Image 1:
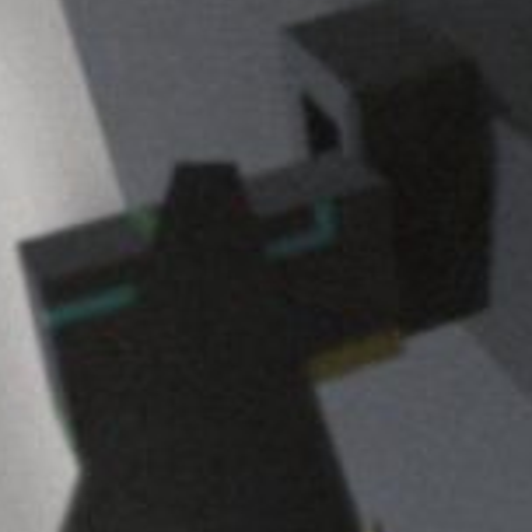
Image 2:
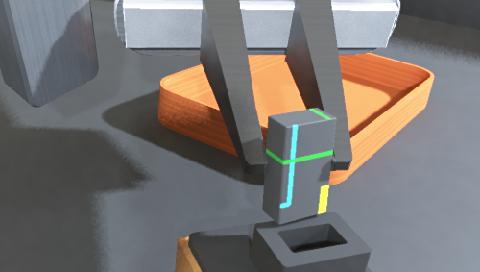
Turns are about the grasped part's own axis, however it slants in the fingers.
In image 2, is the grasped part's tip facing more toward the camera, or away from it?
away
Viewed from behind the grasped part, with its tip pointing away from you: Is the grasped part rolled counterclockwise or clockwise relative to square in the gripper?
counterclockwise
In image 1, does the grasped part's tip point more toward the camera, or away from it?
away
